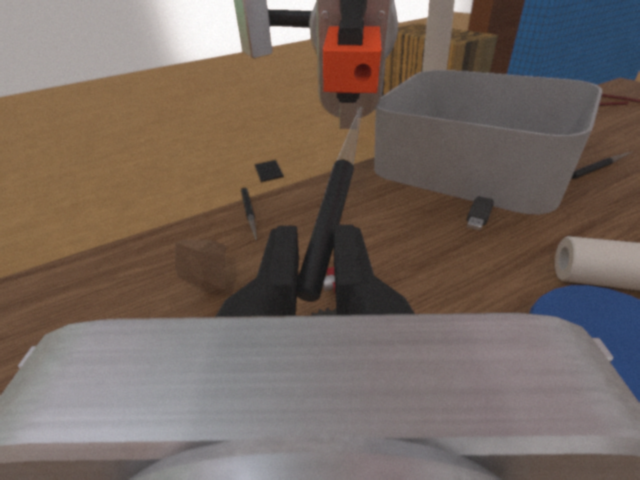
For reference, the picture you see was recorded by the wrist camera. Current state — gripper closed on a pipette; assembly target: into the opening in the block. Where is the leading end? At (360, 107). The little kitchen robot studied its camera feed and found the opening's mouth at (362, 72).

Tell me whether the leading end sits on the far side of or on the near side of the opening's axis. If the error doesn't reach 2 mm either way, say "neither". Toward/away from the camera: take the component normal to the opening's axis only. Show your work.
Leading end at (360, 107), opening at (362, 72)
Gap along the axis ≈ 65.8 mm
Pushed straight in, it lands at (362, 57)
Its miss has a component of 15.2 px to the near side
Scale that way ≈ 1.73 px/mm
Offset = 15.2 / 1.73 = 8.8 mm
So: Near side

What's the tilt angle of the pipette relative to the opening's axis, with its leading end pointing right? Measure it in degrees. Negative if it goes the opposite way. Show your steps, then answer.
Leading end at (360, 107)
50 mm back along its center line: (338, 184)
If it were straight, that would be at (358, 169)
The difference has a component of 19.8 px left
At about 2.62 px/mm, that's 19.8 / 2.62 = 7.6 mm
Its back end leans asin(7.6 / 50) = 9° that way, so its leading end points right
So: 9

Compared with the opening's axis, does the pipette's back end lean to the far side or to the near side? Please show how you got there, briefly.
Leading end at (360, 107)
50 mm back along its center line: (338, 184)
If it were straight, that would be at (358, 169)
The difference has a component of 17.1 px to the far side
At about 2.16 px/mm, that's 17.1 / 2.16 = 7.9 mm
Its back end leans asin(7.9 / 50) = 9° that way, so its leading end points to the near side
So: Far side

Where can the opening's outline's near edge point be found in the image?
(363, 63)

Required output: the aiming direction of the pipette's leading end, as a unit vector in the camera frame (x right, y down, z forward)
[0.24, -0.81, 0.54]

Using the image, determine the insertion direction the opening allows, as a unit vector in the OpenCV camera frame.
[0.10, -0.72, 0.69]

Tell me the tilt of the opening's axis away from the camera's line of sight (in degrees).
20°

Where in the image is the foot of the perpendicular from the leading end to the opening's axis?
(360, 125)
